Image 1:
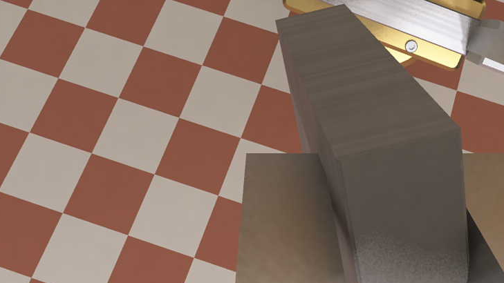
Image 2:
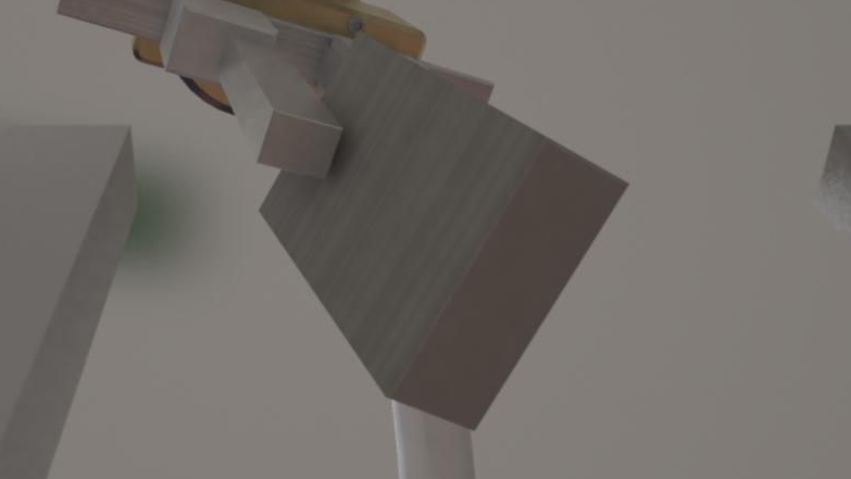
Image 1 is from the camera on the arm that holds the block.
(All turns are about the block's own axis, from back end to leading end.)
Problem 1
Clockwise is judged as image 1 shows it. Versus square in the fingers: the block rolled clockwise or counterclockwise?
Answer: counterclockwise
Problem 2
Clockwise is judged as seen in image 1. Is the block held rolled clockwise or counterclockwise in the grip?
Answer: counterclockwise
